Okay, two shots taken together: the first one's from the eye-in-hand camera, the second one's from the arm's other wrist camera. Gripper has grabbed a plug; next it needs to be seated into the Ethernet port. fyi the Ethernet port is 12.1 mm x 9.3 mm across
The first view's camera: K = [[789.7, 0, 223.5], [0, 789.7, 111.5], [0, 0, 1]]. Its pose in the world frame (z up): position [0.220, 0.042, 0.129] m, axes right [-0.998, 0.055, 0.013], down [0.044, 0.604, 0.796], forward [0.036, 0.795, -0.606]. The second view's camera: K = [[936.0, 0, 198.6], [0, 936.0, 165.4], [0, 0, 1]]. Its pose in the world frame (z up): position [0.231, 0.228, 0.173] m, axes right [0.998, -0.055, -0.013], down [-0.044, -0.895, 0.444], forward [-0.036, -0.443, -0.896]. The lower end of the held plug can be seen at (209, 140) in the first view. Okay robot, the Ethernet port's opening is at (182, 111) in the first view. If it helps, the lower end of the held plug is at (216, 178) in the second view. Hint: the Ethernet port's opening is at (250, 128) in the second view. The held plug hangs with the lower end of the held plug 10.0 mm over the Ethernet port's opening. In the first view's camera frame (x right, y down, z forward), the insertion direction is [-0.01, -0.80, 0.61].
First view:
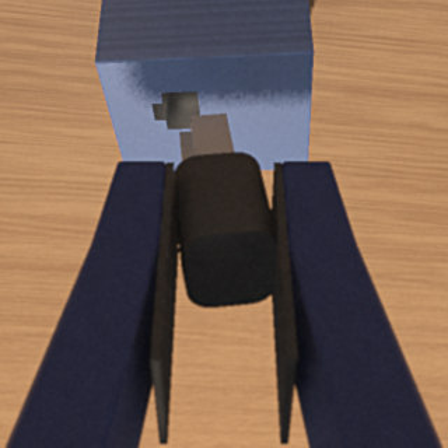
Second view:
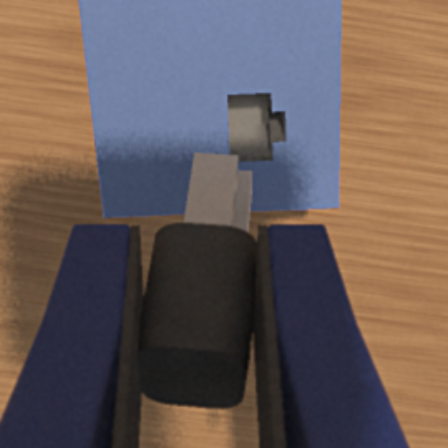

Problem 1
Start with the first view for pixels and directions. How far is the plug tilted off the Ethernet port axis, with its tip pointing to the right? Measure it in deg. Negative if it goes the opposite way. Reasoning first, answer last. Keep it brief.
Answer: Tip at (209, 140)
30 mm back along its center line: (227, 248)
If it were straight, that would be at (209, 290)
The difference has a component of 15.9 px to the right
At about 6.28 px/mm, that's 15.9 / 6.28 = 2.5 mm
Its back end leans asin(2.5 / 30) = 5° that way, so its tip points to the left
Answer: -5

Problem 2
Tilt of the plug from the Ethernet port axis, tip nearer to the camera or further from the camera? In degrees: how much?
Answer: further, 21°

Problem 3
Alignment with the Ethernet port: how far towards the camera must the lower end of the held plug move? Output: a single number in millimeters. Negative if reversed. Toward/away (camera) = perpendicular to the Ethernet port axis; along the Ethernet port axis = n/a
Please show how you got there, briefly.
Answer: The first view: tip at (209, 140), Ethernet port at (182, 111)
The second view: tip at (216, 178), Ethernet port at (250, 128)
Let g be the gap along the axis, d the offset away from the first view's camera, and s the offset to the right in the first view
s ≈ 5.3 mm
In the first view it looks 5.3 mm out along the axis: 0.8 g + 0.61 d - 0.01 s = 5.3
In the second view it looks 7.3 mm out along the axis: 0.41 g - 0.9 d - 0.13 s = 7.3
Solving: g = 10.0 mm, d = -4.3 mm
Answer: -4.3

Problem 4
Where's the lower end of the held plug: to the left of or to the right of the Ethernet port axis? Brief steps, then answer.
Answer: Tip at (209, 140), Ethernet port at (182, 111)
Gap along the axis ≈ 10.0 mm
Pushed straight in, it lands at (209, 98)
Its miss has a component of 27.1 px to the right
Scale that way ≈ 5.1 px/mm
Offset = 27.1 / 5.1 = 5.3 mm
Answer: right

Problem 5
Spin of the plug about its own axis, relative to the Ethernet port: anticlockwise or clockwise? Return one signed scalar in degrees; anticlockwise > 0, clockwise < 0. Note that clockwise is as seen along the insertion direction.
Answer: -3

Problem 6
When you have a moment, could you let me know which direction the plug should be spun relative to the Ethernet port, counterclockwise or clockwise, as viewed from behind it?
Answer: Counterclockwise
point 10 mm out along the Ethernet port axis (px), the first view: (181, 152)
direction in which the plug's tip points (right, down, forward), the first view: [-0.11, -0.53, 0.84]
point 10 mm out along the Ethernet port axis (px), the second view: (252, 154)
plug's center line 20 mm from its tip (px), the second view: (203, 284)
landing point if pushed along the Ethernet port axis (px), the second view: (216, 150)
